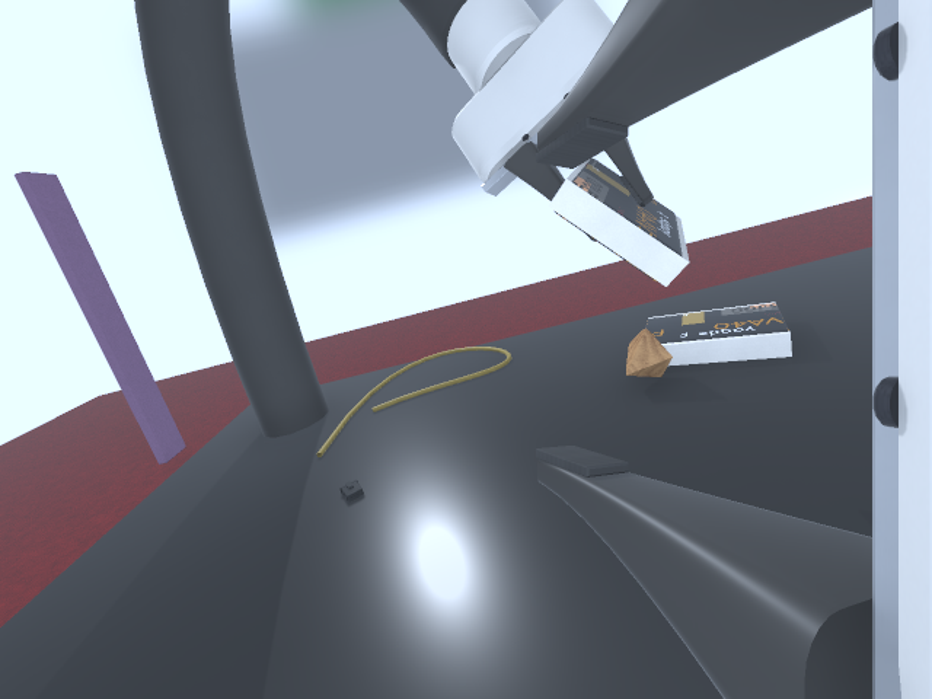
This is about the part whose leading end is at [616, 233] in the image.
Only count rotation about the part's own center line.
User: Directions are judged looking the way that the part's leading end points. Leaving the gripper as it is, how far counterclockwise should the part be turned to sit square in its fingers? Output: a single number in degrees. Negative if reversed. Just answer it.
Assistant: 16.6

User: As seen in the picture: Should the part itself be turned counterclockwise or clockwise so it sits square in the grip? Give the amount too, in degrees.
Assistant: 16.6° clockwise
